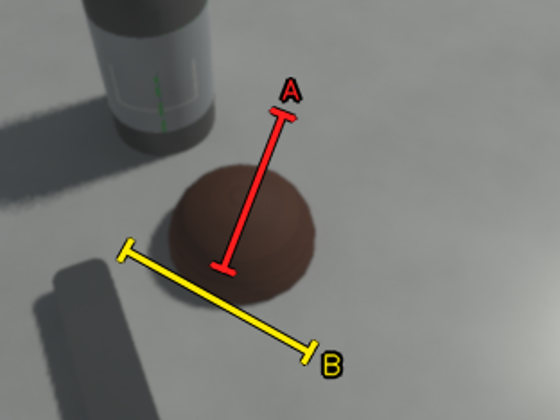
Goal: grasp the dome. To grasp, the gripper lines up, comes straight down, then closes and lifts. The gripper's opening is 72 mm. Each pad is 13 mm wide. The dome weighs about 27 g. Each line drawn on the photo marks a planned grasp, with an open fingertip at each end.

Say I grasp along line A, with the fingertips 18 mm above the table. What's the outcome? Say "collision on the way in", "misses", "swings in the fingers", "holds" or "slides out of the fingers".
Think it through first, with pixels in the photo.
Open fingertips: (223, 269) and (282, 114)
Way in: clear.
The fingers overlap it by 10 mm from their tips.
They meet a corner or a slope.
That's too steep for friction to hold.
Answer: slides out of the fingers
